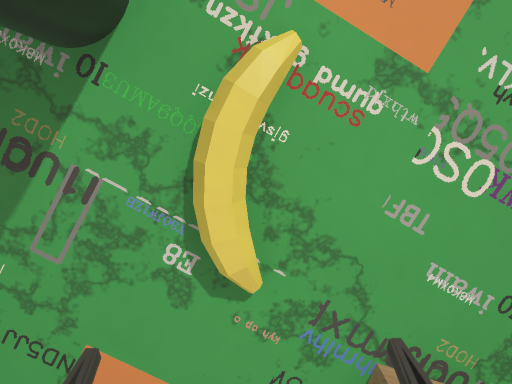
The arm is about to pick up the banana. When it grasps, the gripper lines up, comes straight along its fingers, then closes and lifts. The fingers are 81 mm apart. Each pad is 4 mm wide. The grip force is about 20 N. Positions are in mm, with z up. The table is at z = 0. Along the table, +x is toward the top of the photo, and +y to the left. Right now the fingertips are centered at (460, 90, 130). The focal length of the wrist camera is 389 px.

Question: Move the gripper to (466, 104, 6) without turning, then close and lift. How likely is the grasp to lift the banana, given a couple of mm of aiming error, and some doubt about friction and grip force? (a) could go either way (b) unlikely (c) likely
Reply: c
